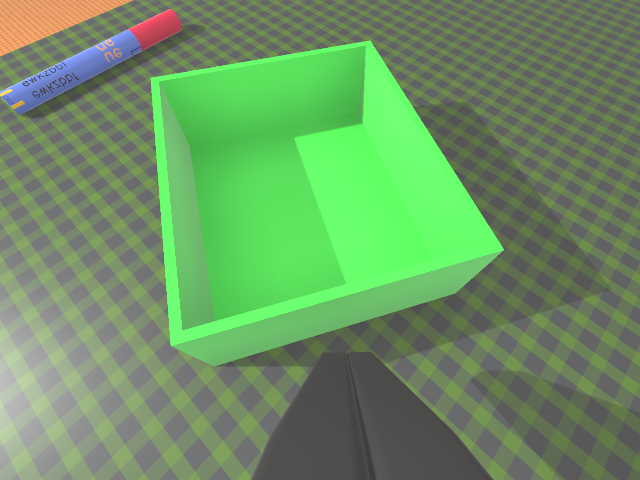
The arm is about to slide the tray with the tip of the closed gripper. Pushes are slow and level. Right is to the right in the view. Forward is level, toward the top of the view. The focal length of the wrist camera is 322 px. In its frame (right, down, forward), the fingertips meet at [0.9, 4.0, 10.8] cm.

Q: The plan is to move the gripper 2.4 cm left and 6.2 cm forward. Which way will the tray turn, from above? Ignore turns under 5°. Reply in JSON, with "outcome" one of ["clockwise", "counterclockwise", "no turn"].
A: {"outcome": "clockwise"}
